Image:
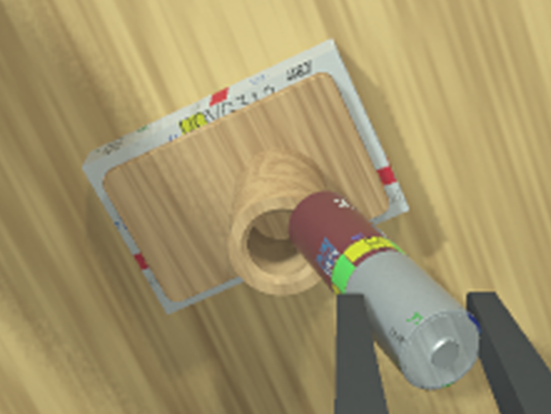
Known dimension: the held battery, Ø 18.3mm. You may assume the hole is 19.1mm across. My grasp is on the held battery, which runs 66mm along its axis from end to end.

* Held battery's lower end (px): (320, 223)
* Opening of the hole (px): (281, 247)
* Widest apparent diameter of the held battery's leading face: 70 px
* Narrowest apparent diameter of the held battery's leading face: 59 px
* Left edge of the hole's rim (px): (246, 249)
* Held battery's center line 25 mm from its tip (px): (360, 264)
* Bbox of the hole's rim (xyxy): [246, 214, 316, 278]
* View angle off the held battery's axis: 33 deg
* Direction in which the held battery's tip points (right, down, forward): [-0.33, -0.36, 0.87]
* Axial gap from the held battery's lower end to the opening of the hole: 8.0 mm
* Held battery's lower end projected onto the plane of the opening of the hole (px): (319, 211)
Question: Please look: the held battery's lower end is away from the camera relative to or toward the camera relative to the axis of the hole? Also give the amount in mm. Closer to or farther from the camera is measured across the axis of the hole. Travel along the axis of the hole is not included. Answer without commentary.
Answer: 9.5 mm toward
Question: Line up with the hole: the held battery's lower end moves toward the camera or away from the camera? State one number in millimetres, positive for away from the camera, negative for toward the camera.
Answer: 9.5
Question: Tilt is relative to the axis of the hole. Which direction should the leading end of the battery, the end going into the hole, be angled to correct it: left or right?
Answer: right
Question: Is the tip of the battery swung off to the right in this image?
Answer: No.
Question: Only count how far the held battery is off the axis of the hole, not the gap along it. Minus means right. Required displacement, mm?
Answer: 10.7 mm
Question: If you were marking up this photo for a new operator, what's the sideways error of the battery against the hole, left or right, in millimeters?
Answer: Right, 10.7 mm
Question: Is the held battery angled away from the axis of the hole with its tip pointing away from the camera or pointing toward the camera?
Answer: Toward
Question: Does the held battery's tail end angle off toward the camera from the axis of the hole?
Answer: No
